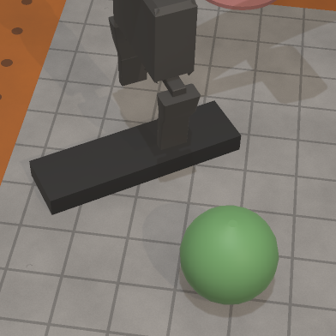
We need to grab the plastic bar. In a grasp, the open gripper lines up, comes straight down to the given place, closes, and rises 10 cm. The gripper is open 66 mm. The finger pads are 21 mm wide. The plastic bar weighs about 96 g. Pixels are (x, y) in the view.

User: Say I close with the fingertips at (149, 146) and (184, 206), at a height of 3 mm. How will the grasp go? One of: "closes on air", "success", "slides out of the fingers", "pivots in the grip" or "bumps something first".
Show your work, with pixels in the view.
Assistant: Way in: a finger hits the plastic bar at (136, 138).
Answer: bumps something first
